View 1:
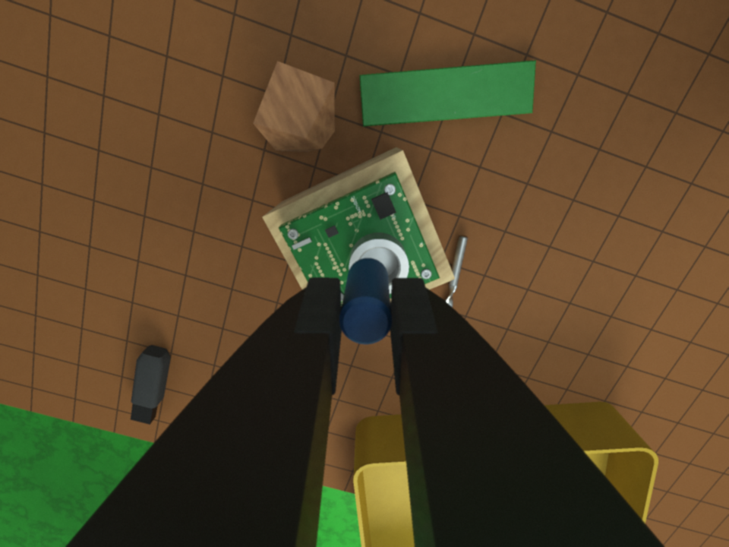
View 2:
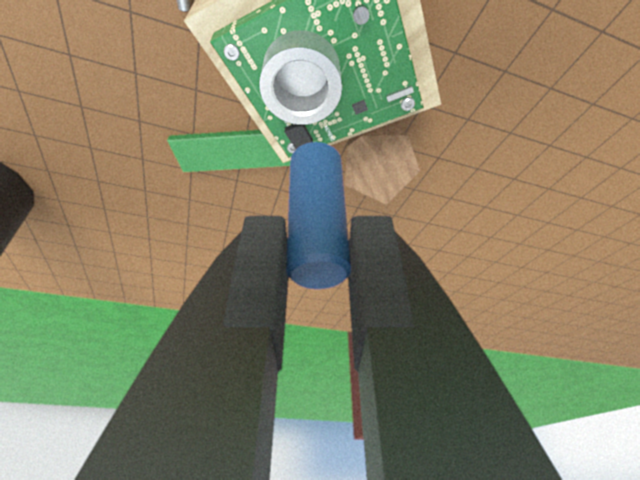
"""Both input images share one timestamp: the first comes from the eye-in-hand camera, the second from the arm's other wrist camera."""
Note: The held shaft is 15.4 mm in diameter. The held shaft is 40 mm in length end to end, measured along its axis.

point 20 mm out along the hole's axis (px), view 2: (299,125)
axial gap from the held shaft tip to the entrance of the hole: 28 mm
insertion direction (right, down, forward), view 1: [0.01, -0.34, 0.94]
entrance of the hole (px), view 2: (300,89)
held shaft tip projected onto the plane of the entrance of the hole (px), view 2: (315,106)
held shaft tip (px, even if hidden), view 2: (315,160)
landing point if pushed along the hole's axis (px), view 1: (368,254)
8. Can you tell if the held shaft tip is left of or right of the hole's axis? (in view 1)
left
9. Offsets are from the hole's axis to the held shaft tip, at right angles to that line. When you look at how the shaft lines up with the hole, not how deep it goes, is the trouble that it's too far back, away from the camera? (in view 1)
No
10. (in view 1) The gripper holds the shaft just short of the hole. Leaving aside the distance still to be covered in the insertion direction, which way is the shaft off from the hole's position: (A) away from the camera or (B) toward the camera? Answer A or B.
B
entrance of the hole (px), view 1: (378,268)
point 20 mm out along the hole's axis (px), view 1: (380,283)
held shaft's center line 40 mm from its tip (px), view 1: (365,322)
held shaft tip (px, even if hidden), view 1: (368,275)
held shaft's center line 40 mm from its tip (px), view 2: (318,274)
